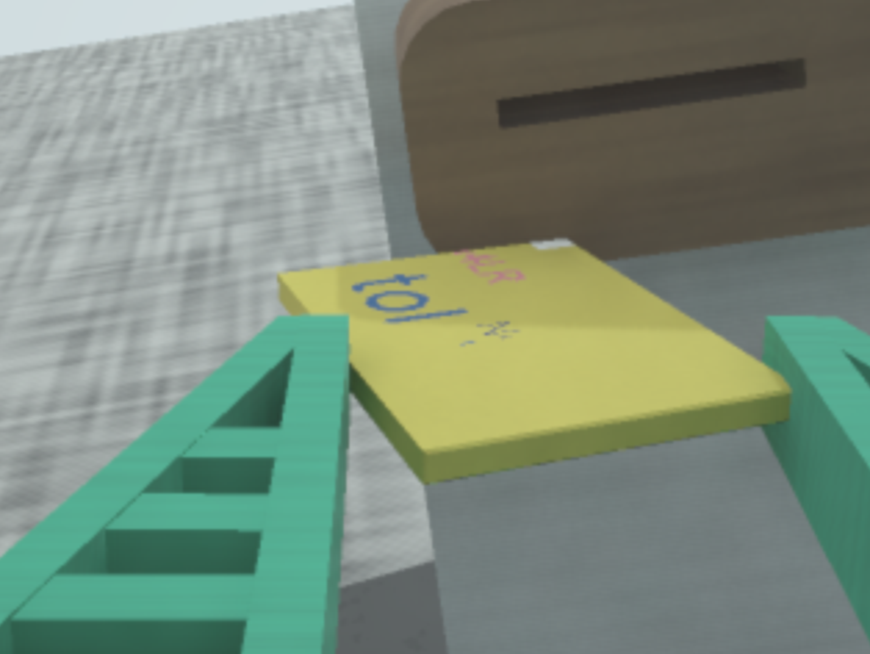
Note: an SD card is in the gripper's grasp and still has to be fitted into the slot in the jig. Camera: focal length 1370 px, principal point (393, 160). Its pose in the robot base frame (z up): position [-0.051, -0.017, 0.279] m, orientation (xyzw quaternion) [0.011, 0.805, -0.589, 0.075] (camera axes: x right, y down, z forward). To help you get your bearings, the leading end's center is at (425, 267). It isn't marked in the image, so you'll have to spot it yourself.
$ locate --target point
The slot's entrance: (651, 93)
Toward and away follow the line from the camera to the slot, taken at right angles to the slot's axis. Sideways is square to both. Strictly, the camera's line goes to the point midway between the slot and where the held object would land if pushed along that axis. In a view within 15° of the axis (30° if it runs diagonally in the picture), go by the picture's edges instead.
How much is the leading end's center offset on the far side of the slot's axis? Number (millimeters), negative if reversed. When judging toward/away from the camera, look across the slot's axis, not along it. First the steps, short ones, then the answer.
Leading end at (425, 267), slot at (651, 93)
Gap along the axis ≈ 3.8 mm
Pushed straight in, it lands at (423, 250)
Its miss has a component of 60.0 px farther from the camera
Scale that way ≈ 11.85 px/mm
Offset = 60.0 / 11.85 = 5.1 mm
So: +5.1
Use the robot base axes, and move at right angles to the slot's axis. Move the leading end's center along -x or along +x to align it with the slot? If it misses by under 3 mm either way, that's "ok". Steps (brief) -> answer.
Move right ≈ 21.5 mm, along [-0.96, -0.09, 0.26]
Move farther from the camera ≈ -5.1 mm, along [-0.26, -0.03, -0.97]
x: 21.5 × -0.96 + -5.1 × -0.26 = -19.3 mm
So: -x
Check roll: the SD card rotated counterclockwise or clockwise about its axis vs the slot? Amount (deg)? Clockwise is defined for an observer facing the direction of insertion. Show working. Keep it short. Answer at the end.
Across its leading end, its midline runs from (425, 254) to (425, 280)
Matched to the slot, that would run from (424, 255) to (427, 280)
So it's rolled about 8° clockwise
So: 8 degrees clockwise
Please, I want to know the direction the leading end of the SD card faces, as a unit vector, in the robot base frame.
[0.40, -0.92, -0.01]
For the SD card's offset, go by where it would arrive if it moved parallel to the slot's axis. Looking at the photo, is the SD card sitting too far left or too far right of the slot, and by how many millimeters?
Too far left, 21.5 mm
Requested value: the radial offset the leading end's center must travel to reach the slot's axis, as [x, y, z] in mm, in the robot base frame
[-19.3, -1.9, 10.5]
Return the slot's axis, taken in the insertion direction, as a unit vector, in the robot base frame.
[0.10, -1.00, 0.00]
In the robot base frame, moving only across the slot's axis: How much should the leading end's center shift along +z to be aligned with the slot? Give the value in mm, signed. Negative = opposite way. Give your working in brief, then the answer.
Move right ≈ 21.5 mm, along [-0.96, -0.09, 0.26]
Move farther from the camera ≈ -5.1 mm, along [-0.26, -0.03, -0.97]
z: 21.5 × 0.26 + -5.1 × -0.97 = 10.5 mm
So: +10.5
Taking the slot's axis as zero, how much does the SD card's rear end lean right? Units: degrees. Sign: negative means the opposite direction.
+17
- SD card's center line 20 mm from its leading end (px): (532, 359)
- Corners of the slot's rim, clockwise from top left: (496, 99), (805, 57), (806, 87), (499, 129)
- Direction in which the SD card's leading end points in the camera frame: [-0.33, -0.23, 0.92]
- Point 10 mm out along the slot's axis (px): (680, 128)
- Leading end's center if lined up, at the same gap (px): (661, 105)
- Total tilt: 18 degrees
